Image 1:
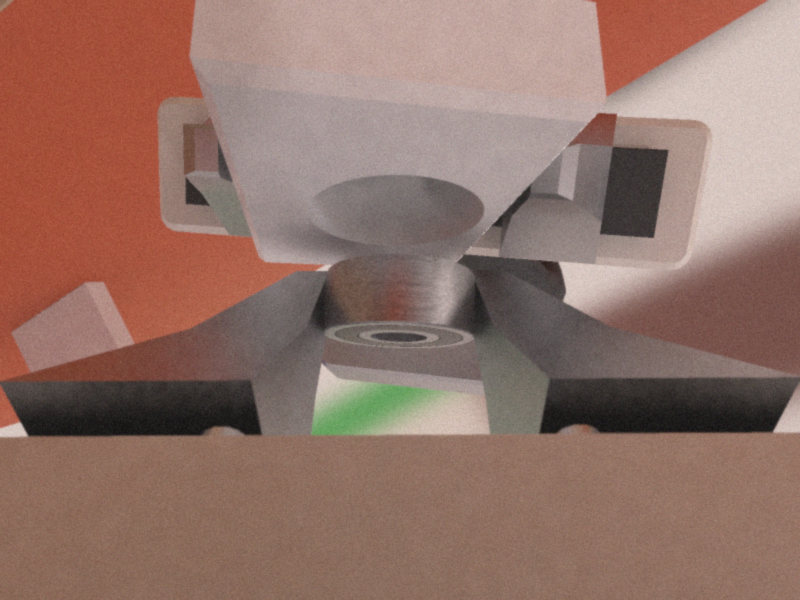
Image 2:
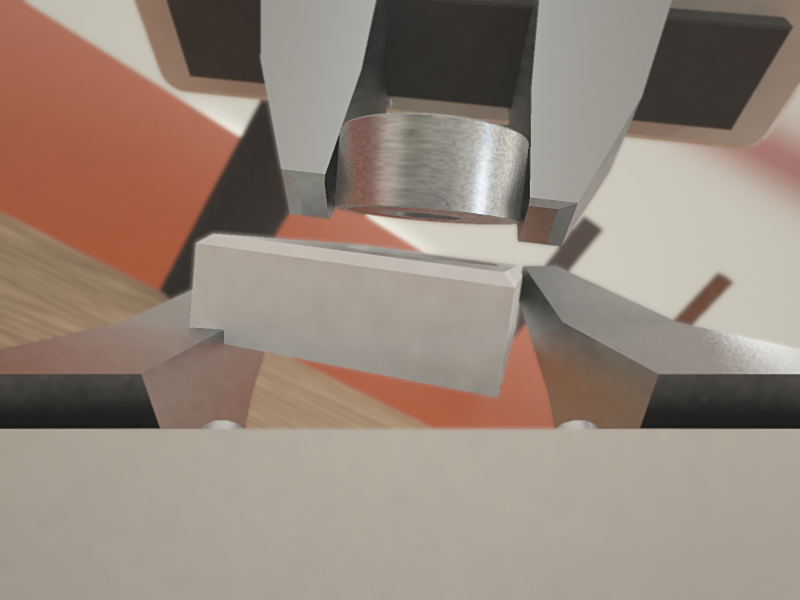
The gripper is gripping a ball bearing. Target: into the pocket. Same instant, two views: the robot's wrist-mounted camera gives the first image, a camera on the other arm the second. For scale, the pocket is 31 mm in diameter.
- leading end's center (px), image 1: [400, 278]
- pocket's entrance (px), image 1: [396, 216]
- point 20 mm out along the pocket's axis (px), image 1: [396, 327]
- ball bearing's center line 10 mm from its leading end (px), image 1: [399, 325]
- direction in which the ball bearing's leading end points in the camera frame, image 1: [0.03, -0.97, 0.24]
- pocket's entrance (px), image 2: [421, 255]
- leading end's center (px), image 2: [426, 216]
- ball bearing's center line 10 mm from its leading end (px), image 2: [432, 154]
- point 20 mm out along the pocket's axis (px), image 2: [434, 152]
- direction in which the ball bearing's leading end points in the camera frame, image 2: [-0.09, 0.99, 0.10]
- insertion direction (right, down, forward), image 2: [-0.12, 0.99, 0.12]
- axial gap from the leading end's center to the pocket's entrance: 6.9 mm
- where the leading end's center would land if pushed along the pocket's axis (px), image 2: [421, 257]
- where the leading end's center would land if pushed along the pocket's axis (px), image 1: [400, 246]
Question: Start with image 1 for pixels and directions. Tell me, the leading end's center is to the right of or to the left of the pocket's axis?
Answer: right
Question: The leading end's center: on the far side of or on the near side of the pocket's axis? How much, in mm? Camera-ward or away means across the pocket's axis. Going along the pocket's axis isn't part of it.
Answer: 16.0 mm to the far side
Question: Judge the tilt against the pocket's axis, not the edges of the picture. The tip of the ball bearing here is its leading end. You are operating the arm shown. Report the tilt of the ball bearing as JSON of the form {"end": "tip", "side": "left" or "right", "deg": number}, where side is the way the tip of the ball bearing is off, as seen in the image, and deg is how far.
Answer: {"end": "tip", "side": "right", "deg": 2}
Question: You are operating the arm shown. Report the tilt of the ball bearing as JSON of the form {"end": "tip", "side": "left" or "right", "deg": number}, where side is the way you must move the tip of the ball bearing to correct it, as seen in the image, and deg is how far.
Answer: {"end": "tip", "side": "left", "deg": 2}
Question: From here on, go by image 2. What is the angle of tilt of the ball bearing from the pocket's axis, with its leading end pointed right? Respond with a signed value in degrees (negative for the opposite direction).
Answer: 2
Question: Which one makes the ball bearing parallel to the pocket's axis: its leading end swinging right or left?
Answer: left
